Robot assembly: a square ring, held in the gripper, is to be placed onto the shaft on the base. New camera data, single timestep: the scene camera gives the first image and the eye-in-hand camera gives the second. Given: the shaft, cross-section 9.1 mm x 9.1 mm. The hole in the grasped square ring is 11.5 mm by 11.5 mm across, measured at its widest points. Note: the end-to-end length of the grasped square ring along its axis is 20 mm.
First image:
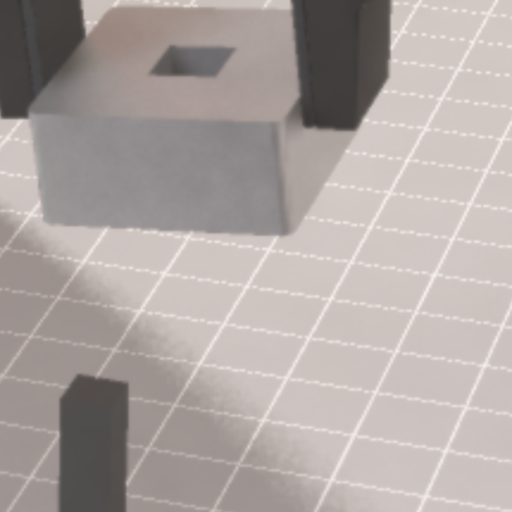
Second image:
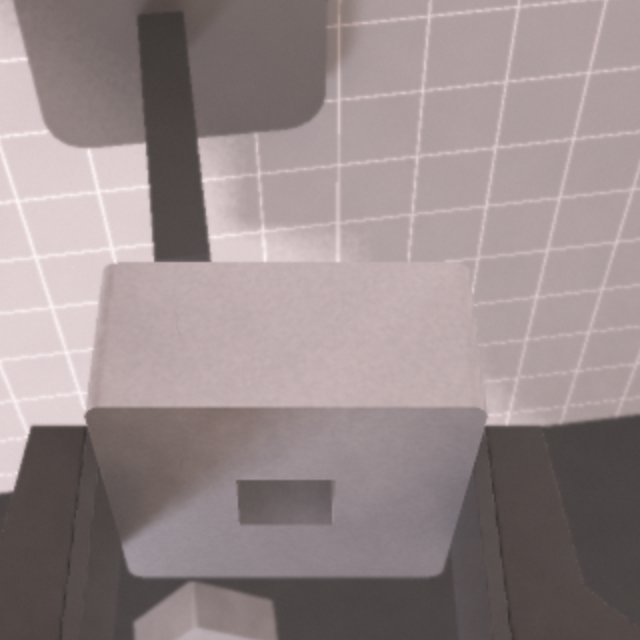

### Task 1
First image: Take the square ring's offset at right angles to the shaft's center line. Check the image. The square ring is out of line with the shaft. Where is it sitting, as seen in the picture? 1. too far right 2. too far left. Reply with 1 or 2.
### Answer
1
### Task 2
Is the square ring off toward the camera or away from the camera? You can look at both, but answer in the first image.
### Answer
away from the camera
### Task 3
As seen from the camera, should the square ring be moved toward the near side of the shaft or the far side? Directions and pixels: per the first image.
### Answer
near
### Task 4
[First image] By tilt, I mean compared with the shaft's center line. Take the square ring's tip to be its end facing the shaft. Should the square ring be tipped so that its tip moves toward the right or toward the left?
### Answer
Its tip should move toward the left.
